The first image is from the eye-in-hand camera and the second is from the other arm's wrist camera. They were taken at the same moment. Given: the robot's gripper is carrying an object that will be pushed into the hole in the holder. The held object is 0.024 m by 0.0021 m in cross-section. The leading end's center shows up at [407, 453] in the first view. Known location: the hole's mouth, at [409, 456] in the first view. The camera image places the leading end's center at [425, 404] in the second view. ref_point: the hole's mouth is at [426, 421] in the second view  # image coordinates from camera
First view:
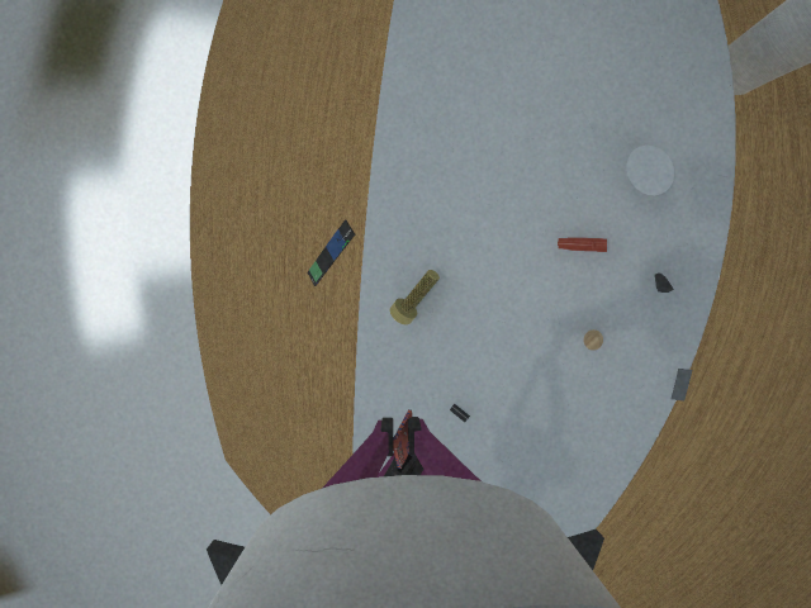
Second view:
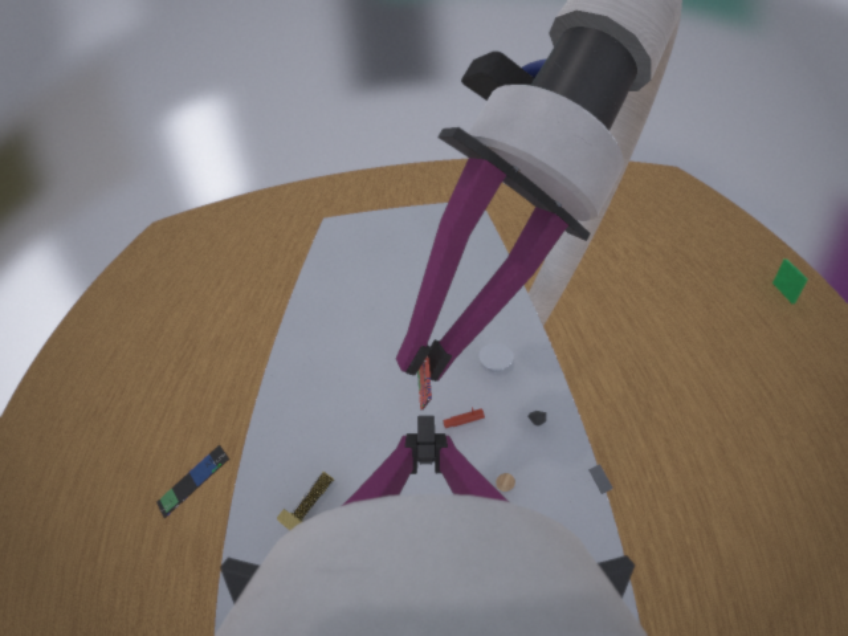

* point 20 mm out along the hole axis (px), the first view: [408, 442]
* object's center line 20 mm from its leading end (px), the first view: [404, 436]
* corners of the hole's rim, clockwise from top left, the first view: [417, 442], [421, 444], [400, 472], [396, 469]
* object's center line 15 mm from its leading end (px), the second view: [423, 379]
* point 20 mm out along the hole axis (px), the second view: [425, 387]
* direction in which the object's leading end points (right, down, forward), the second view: [0.08, 0.87, -0.49]
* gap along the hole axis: 0.0090 m
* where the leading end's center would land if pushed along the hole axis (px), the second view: [425, 420]
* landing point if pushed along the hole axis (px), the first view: [407, 459]
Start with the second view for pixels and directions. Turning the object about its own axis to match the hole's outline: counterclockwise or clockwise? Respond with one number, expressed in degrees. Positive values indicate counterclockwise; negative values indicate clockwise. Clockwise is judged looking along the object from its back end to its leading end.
-11
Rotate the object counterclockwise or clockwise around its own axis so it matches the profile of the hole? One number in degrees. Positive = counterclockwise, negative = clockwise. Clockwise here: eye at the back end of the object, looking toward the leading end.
-11
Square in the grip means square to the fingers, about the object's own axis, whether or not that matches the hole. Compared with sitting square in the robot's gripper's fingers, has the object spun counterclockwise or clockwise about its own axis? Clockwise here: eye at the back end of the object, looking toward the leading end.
clockwise
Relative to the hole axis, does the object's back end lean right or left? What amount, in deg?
5° left
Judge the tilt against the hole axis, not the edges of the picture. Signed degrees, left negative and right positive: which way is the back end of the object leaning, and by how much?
-5°
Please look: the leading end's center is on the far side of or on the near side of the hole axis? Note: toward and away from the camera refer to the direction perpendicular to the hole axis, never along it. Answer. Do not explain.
near side
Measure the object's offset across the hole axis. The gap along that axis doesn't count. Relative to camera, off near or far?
Near
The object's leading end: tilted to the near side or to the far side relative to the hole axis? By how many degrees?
1° to the near side
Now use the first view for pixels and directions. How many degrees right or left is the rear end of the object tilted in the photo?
3° left.
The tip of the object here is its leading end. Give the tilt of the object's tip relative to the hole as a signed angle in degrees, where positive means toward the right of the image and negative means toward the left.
+3°
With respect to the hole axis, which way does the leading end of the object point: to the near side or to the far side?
near side
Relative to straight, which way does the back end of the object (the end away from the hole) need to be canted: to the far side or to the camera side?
Camera side
